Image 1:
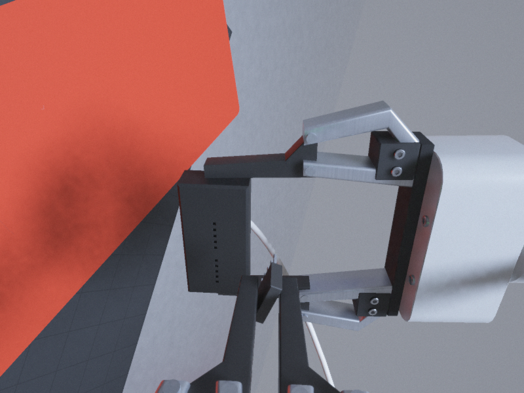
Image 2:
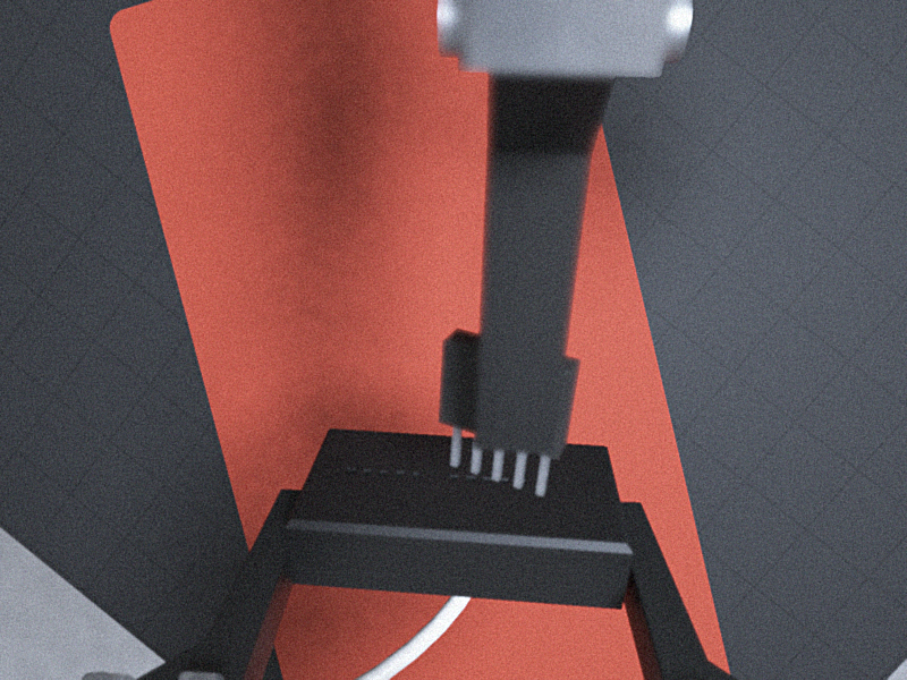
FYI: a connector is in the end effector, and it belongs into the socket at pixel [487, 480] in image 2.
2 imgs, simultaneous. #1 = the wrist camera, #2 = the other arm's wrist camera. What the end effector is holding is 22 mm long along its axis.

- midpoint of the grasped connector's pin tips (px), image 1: (268, 267)
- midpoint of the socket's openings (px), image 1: (214, 236)
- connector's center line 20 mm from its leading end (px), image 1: (266, 301)
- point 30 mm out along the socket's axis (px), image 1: (202, 278)
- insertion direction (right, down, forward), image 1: [0.05, -0.48, 0.88]
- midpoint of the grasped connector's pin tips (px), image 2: (496, 478)
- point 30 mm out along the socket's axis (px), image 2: (494, 353)
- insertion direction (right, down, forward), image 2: [-0.02, 0.89, 0.45]
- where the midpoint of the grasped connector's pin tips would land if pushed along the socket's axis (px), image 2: (489, 583)
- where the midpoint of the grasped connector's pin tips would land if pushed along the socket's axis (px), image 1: (270, 236)
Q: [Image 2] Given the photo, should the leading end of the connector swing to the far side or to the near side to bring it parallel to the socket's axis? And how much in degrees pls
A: 0 deg
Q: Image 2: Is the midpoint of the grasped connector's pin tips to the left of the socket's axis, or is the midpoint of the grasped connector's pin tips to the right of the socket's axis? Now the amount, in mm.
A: right, 1.6 mm
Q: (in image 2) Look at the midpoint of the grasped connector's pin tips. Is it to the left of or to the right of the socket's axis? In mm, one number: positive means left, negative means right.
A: -1.6
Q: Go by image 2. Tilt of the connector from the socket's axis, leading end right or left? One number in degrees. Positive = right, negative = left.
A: -2
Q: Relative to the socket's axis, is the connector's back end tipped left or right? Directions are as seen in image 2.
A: right
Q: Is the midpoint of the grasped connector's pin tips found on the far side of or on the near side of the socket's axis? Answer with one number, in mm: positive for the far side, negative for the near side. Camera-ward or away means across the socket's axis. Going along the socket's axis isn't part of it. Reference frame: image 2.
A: -26.7
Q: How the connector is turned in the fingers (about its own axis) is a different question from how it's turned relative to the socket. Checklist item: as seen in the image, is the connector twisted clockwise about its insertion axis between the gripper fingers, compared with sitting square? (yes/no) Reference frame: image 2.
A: Yes
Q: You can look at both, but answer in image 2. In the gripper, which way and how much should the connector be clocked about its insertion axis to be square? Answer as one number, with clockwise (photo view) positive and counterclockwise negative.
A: -21°
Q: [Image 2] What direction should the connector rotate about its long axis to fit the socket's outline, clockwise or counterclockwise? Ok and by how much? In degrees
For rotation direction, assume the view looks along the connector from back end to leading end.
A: counterclockwise, 21 deg
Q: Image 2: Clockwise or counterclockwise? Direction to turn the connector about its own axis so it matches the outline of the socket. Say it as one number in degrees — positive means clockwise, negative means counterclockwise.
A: -21
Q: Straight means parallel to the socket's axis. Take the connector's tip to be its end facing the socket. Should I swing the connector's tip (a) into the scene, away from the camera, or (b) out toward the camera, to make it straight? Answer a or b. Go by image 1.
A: b
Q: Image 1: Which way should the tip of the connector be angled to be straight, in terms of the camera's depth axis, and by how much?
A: Toward the camera, 2°
